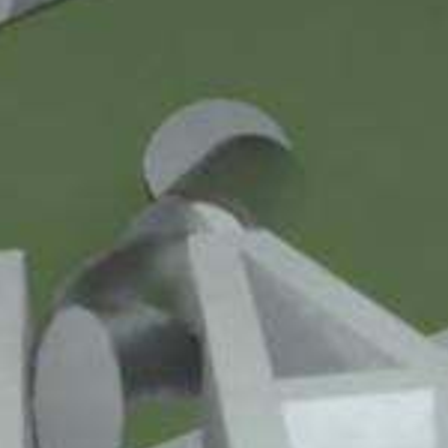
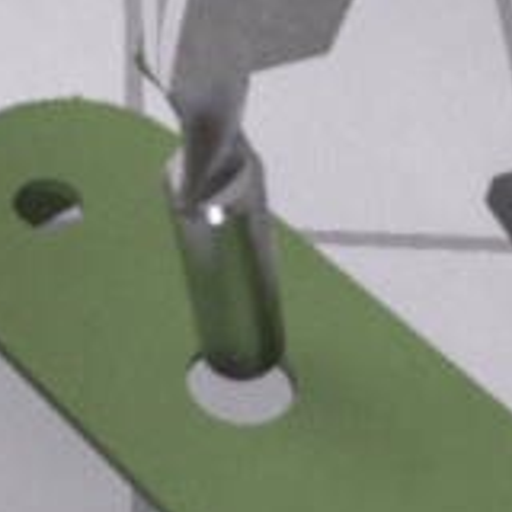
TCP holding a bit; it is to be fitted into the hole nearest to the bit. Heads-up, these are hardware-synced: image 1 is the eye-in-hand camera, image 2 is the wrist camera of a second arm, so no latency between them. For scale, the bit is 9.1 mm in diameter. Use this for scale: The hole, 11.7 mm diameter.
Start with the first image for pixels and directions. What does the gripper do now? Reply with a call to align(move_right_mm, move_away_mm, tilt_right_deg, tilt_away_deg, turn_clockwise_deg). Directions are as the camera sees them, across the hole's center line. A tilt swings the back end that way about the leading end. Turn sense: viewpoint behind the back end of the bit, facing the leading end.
align(-2.4, -0.9, 7, 16, 0)
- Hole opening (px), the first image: x=218, y=171
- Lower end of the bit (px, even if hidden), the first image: x=251, y=192
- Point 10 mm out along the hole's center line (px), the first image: x=221, y=223
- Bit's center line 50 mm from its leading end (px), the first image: x=160, y=303
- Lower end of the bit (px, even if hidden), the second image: x=243, y=346
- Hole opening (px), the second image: x=241, y=379
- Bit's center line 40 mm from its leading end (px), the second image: x=205, y=136
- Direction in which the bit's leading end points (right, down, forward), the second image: [0.19, 0.43, 0.88]
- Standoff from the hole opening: 2 mm
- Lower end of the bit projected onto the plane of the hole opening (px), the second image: x=240, y=360
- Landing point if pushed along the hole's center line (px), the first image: x=250, y=179
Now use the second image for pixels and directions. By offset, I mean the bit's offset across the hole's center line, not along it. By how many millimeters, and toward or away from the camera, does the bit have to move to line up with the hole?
3 mm toward the camera.
